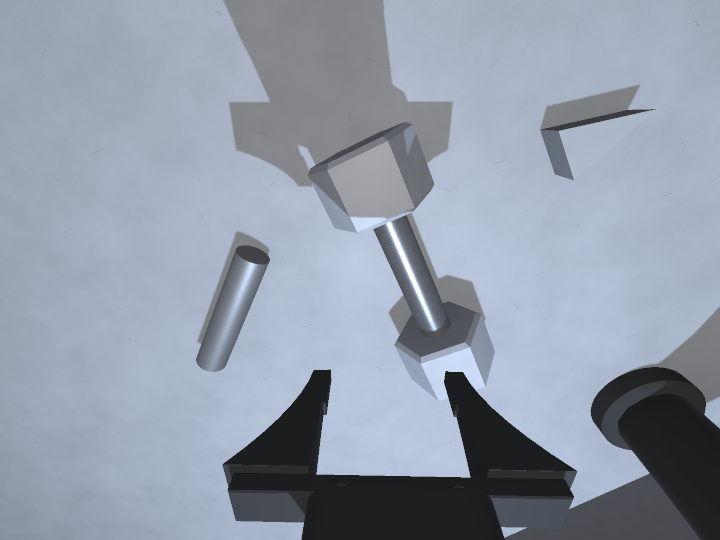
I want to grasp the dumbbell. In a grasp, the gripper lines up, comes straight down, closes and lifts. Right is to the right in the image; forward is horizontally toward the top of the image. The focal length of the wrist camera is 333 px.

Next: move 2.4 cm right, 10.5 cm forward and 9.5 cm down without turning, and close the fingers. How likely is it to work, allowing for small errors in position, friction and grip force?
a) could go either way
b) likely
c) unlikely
c
